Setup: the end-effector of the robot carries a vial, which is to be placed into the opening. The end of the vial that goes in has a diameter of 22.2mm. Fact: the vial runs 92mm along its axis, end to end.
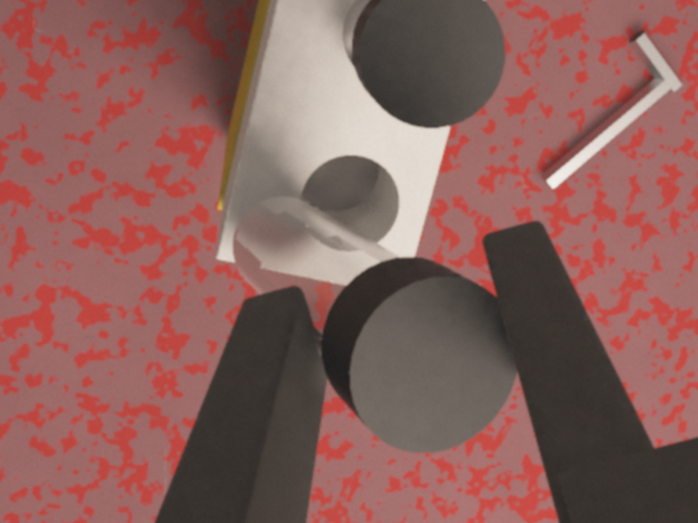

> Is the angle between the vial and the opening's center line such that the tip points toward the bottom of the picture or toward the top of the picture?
Down

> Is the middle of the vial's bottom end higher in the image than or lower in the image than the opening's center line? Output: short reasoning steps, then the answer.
Tip at (280, 243), opening at (350, 203)
Gap along the axis ≈ 6.3 mm
Pushed straight in, it lands at (279, 236)
Its miss has a component of 29.8 px toward the bottom of the picture
Scale that way ≈ 4.15 px/mm
Offset = 29.8 / 4.15 = 7.2 mm
Answer: Lower

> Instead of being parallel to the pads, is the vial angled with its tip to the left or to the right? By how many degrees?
Left, 21°

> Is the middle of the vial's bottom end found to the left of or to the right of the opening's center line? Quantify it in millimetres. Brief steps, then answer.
Tip at (280, 243), opening at (350, 203)
Gap along the axis ≈ 6.3 mm
Pushed straight in, it lands at (279, 236)
Its miss has a component of 72.2 px to the left
Scale that way ≈ 4.3 px/mm
Offset = 72.2 / 4.3 = 16.8 mm
Answer: Left, 16.8 mm
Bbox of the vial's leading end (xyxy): [236, 200, 322, 286]
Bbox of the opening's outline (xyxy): [300, 155, 399, 251]
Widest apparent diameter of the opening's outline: 100 px
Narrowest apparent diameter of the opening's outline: 96 px
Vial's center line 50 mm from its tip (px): (348, 296)
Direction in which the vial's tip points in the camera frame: [-0.39, -0.17, 0.91]
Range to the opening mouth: 23.7 cm
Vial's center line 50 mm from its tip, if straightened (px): (288, 317)
